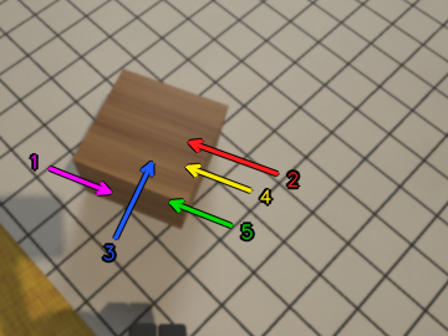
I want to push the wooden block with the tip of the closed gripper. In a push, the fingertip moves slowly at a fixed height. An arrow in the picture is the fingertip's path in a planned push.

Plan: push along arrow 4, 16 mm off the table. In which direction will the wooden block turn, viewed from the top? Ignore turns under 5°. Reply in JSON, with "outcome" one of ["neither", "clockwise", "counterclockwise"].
{"outcome": "neither"}
